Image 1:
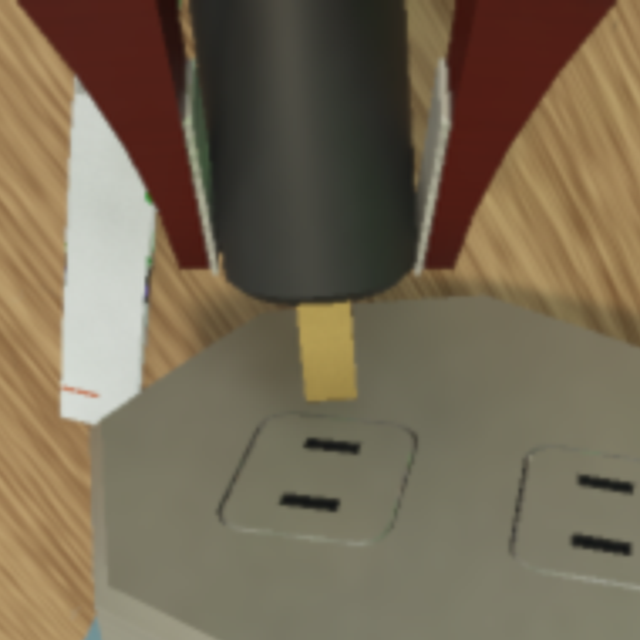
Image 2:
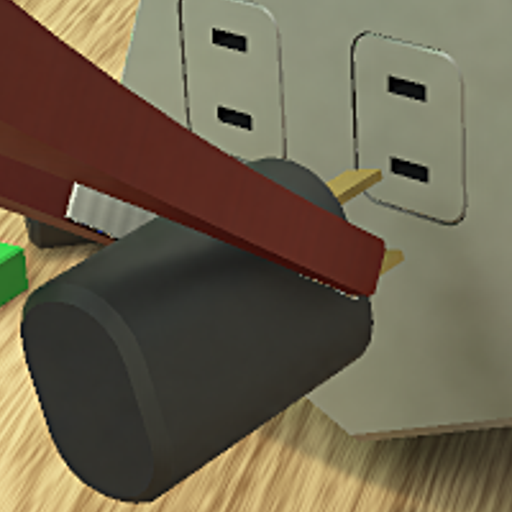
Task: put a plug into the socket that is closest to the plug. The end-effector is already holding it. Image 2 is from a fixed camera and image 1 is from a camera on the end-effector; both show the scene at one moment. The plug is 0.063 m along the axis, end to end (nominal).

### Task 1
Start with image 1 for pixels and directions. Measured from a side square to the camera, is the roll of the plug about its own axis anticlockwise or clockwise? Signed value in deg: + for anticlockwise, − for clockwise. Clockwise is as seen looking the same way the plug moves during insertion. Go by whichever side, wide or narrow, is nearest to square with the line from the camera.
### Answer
-2
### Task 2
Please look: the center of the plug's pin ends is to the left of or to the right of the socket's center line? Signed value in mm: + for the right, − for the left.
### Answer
1.5
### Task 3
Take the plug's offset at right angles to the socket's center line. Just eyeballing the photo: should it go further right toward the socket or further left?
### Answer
It should go further left.
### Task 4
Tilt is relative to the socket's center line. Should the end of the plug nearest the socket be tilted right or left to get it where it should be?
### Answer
left
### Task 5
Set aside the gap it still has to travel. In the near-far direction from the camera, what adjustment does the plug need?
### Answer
Move it nearer the camera.
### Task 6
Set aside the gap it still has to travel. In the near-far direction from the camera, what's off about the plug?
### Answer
It's too far from the camera.
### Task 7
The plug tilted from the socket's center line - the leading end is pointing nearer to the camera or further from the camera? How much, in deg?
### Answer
4° nearer
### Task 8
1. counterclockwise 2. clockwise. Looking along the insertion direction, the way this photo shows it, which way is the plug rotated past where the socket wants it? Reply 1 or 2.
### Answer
1
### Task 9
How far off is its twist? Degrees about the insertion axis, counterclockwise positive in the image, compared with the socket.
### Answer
+13
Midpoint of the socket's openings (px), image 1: [321, 473]
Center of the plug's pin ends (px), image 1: [331, 376]
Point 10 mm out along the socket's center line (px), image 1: [319, 407]
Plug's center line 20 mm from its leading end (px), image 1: [319, 234]
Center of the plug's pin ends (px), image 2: [377, 213]
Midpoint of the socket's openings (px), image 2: [408, 129]
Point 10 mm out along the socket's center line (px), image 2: [363, 150]
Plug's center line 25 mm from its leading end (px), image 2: [270, 282]
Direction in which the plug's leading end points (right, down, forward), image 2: [0.62, -0.47, 0.63]
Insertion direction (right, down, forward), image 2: [0.67, -0.40, 0.62]
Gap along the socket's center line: 8.4 mm
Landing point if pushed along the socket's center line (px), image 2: [414, 195]
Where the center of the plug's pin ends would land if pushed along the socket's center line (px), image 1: [332, 429]
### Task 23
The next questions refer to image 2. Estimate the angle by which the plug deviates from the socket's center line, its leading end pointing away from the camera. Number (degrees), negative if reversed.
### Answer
2
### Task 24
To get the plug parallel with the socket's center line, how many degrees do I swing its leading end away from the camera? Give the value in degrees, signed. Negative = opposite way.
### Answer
-2
